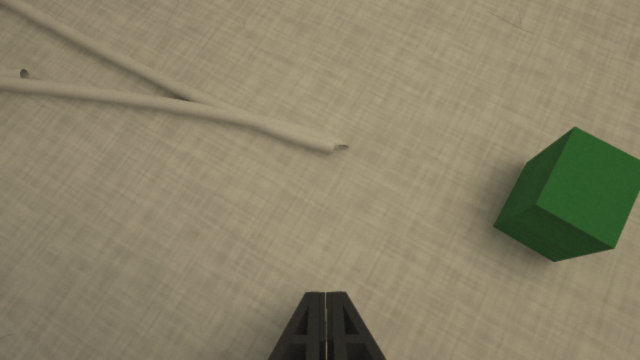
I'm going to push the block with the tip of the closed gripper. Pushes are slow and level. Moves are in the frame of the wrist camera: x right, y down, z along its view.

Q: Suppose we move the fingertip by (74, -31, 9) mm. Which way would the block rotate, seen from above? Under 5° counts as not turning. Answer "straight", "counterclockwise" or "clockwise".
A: clockwise

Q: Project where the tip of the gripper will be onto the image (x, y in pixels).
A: (558, 199)
